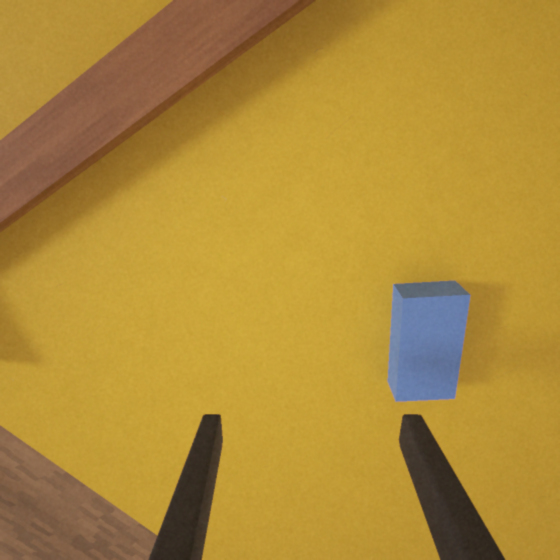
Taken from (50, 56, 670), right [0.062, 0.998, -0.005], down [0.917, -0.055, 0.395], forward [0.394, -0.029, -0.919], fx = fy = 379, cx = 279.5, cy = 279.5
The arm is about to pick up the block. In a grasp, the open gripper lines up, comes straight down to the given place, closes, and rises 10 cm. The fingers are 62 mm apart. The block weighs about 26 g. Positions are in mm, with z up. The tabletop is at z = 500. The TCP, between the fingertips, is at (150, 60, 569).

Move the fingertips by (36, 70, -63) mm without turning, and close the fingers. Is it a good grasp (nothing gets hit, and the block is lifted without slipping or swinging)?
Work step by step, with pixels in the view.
Open fingertips: (377, 385) and (494, 385)
Their height above the table: 7 mm
Way in: clear.
The fingers overlap it by 10 mm from their tips.
Width at the pads: 30 mm
Once gripped, the pads press on it about 5° from head-on.
Weight: about 26 g
Center of mass: (424, 342), 26 mm horizontally from the middle of where it's gripped
The pads can hold that.
Answer: Yes.

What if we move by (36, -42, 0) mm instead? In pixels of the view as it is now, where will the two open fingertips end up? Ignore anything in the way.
(127, 503) and (286, 504)
